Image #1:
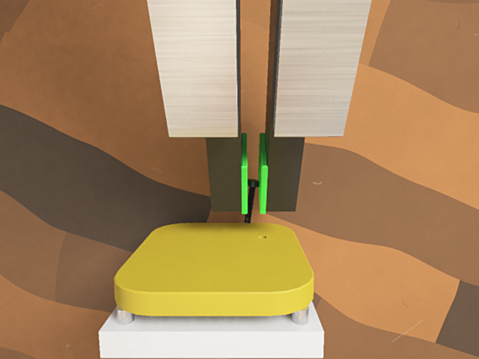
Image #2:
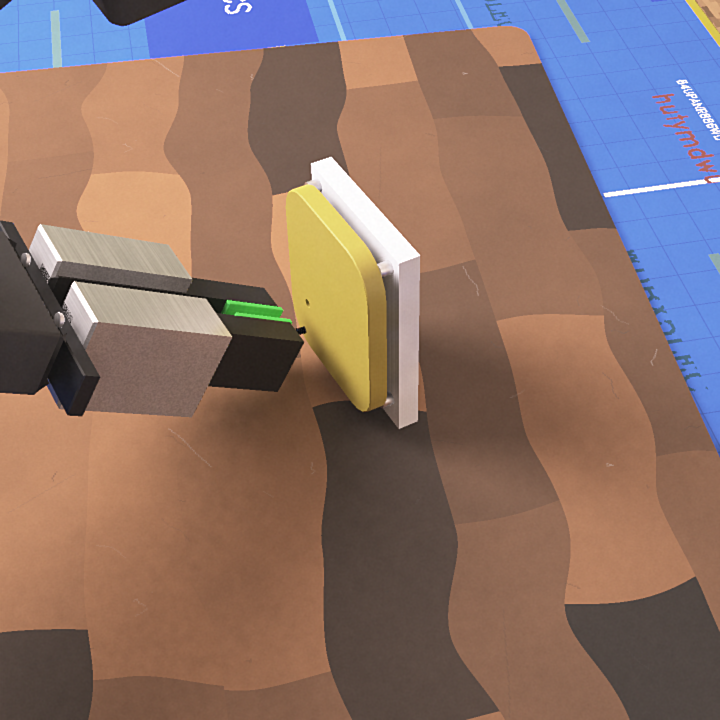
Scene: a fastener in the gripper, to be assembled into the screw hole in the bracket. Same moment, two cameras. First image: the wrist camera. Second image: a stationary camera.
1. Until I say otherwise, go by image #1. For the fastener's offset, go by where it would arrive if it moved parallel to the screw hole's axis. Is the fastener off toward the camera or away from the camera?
away from the camera

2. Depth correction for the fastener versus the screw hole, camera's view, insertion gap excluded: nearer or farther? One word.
nearer

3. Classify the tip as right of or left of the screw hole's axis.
Left

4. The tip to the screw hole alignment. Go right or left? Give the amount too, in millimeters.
Right, 6 mm

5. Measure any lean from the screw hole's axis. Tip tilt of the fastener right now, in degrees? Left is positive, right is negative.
+8°

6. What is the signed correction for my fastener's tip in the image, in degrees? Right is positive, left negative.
8°
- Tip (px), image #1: (247, 222)
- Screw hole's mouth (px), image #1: (262, 237)
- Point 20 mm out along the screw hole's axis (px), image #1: (262, 190)
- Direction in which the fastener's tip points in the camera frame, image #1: [-0.14, 0.98, 0.16]
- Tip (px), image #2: (305, 329)
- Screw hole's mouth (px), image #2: (307, 303)
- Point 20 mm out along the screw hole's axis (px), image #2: (260, 321)
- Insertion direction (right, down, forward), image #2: [0.88, -0.34, 0.33]
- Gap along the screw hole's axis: 5 mm
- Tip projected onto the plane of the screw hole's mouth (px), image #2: (316, 325)
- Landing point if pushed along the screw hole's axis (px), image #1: (247, 232)

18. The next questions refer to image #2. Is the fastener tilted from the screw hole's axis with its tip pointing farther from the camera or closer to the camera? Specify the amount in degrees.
Can't tell exactly from this view: somewhere between 14 deg closer and 17 deg farther. A closer look or another angle would help.

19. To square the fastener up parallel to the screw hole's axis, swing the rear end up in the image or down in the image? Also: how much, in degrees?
Unclear from this view: somewhere between 2 deg up and 27 deg down. A closer look or another angle would help.
